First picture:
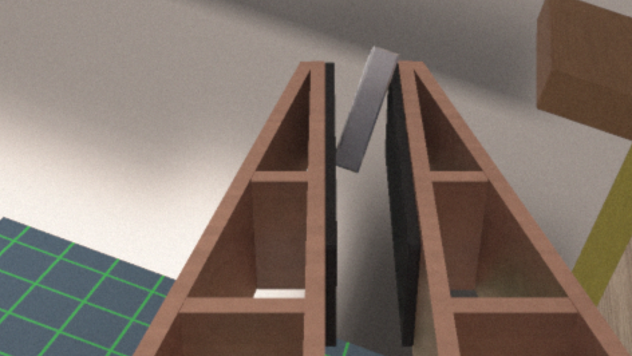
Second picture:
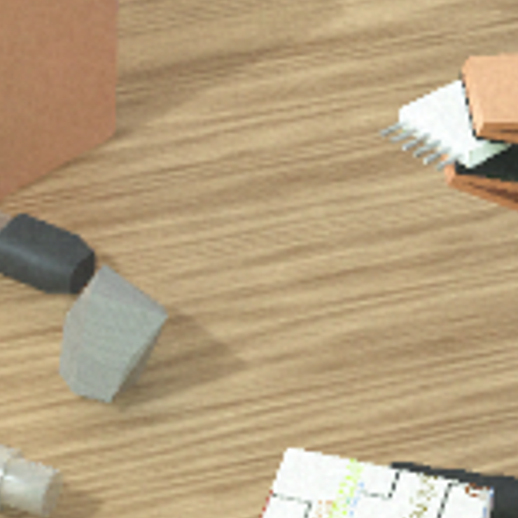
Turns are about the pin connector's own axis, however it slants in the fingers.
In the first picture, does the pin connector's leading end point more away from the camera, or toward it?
Away
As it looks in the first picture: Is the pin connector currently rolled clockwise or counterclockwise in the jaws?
Clockwise
